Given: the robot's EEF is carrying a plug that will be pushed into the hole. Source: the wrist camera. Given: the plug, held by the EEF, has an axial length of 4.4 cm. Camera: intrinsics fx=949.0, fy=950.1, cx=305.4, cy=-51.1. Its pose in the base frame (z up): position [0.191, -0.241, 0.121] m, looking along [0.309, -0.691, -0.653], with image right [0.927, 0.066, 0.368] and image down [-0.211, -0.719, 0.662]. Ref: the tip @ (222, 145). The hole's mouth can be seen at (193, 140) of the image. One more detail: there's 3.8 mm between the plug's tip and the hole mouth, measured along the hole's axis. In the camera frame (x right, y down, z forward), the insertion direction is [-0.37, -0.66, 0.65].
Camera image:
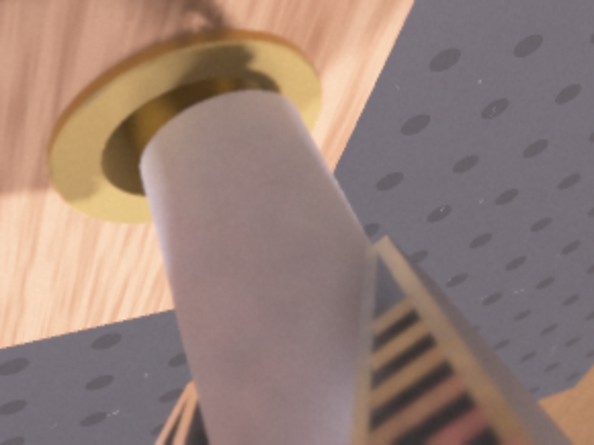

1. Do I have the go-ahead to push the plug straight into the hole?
No. Move the plug 0.003 m left and 0.002 m to the far side. Then push it straight in.
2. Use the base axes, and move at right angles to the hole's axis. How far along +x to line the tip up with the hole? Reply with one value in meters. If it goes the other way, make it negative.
-0.003
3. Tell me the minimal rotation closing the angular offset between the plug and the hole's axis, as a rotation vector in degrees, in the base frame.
[0, 0, 0]
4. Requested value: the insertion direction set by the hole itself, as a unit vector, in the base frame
[0.00, 0.00, -1.00]
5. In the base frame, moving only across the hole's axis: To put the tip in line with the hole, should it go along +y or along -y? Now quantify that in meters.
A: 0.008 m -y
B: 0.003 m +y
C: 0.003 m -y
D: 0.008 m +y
C
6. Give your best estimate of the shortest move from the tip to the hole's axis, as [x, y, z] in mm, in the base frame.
[-2.9, -2.5, 0.0]
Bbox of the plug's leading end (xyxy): [140, 90, 299, 196]
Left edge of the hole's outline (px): (104, 176)
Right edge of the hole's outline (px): (279, 105)
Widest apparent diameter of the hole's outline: 188 px
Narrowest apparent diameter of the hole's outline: 103 px
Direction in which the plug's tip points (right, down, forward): [-0.37, -0.66, 0.65]
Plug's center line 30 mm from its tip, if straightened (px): (305, 360)
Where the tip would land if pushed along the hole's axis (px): (213, 123)
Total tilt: 0°
